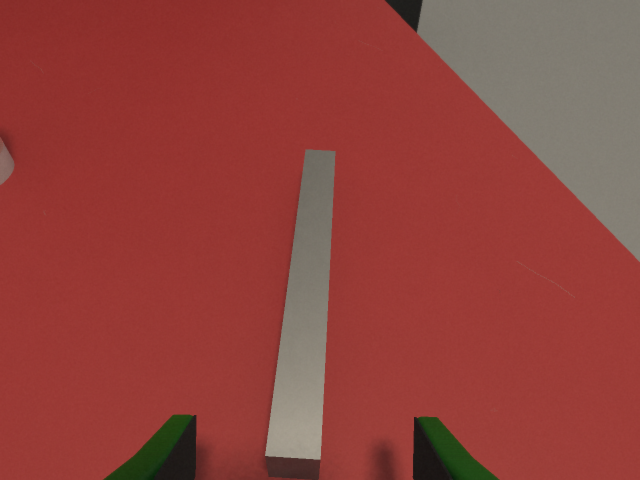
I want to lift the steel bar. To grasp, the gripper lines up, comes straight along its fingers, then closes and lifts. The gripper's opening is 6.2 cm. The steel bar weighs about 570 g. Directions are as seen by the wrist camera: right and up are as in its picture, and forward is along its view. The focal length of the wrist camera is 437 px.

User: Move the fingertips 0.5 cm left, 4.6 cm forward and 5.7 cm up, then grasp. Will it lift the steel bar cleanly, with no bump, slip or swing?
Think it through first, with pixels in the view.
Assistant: Open fingertips: [215, 243] and [374, 245]
Their height above the table: 5.2 cm
Way in: clear.
Between the pads: nothing. They close 3.3 cm short of it.
Answer: No

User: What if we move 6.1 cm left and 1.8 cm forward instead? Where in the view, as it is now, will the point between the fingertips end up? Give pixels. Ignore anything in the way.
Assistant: [121, 420]
